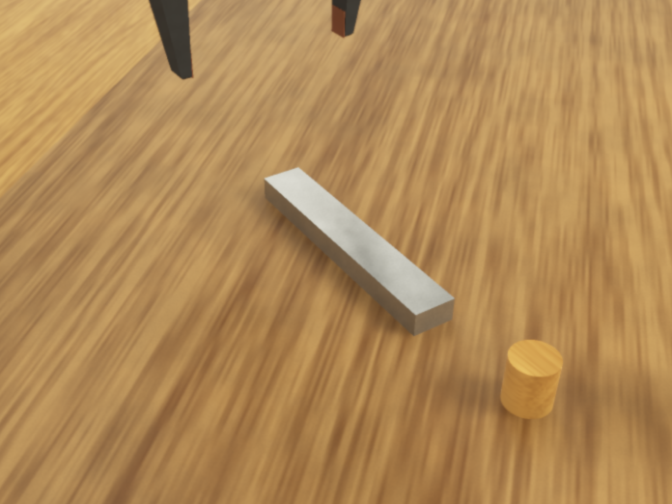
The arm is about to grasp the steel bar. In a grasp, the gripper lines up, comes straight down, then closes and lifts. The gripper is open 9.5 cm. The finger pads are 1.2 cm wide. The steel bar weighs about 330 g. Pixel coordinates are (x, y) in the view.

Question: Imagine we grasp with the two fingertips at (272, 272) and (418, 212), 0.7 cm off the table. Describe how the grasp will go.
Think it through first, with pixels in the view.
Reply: Way in: clear.
The fingers overlap it by 0.6 cm from their tips.
Width at the pads: 2.2 cm
Once gripped, the pads press on it head-on.
Weight: about 330 g
Center of mass: (349, 242), 0.1 cm horizontally from the middle of where it's gripped
The pads can hold that.
Answer: It's held firmly, and lifts cleanly.
